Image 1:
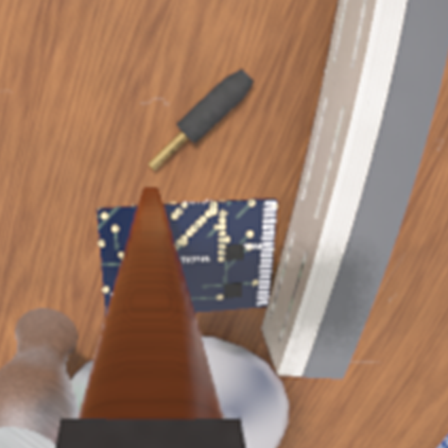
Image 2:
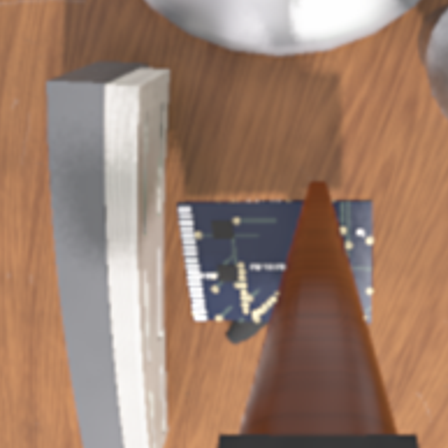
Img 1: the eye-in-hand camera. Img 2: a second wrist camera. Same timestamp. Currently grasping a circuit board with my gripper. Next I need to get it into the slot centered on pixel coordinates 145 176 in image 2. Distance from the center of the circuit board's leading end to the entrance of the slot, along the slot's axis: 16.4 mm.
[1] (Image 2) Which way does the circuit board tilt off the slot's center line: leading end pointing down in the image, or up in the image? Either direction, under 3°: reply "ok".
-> down
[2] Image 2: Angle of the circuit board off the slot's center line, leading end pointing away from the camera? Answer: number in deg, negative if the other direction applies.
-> 7
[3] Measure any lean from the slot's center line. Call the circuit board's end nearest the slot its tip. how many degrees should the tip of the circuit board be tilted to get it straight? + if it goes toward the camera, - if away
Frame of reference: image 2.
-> +7°
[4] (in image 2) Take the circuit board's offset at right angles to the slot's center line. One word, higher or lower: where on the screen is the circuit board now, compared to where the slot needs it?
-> lower
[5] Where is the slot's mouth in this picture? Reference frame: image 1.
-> (292, 298)
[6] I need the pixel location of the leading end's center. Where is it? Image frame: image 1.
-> (272, 255)
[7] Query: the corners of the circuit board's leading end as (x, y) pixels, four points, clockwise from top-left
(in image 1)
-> (275, 198), (277, 200), (268, 306), (267, 304)
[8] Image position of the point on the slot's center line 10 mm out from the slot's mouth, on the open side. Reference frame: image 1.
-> (267, 296)
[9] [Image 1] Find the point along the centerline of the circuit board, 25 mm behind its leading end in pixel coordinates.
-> (196, 259)
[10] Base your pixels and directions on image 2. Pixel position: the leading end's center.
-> (186, 263)
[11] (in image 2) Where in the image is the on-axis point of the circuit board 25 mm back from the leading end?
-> (267, 263)
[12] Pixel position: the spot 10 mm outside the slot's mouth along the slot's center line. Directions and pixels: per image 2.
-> (176, 179)
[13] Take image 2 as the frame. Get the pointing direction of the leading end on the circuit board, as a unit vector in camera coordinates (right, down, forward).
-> [-1.00, -0.01, 0.09]
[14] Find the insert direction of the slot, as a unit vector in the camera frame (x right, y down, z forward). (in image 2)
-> [-0.99, -0.13, -0.04]
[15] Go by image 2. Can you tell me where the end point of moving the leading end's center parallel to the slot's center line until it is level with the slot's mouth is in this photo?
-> (134, 256)
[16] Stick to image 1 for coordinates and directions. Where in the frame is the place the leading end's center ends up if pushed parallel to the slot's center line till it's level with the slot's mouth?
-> (317, 260)
